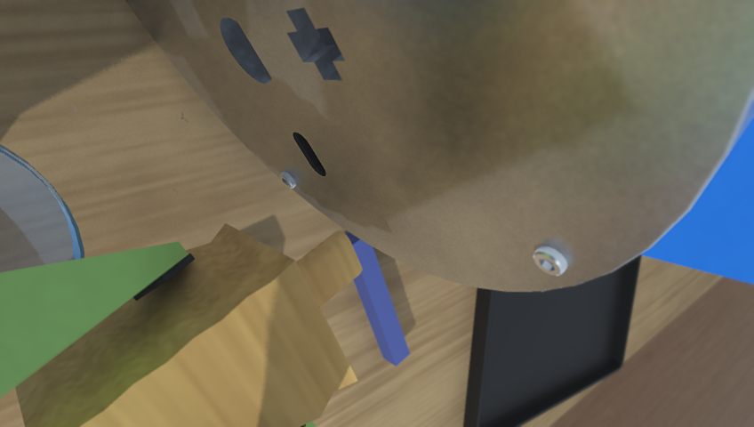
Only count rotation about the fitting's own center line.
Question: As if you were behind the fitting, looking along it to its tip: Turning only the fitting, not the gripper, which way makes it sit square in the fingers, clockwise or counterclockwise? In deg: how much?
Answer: Counterclockwise, 24 degrees
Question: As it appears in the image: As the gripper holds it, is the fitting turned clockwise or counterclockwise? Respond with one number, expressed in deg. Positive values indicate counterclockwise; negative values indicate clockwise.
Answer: -24
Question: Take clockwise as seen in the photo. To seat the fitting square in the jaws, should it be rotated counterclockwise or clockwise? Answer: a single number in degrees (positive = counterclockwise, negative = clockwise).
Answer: 24
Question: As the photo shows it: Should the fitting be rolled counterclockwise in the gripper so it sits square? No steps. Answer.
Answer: Yes
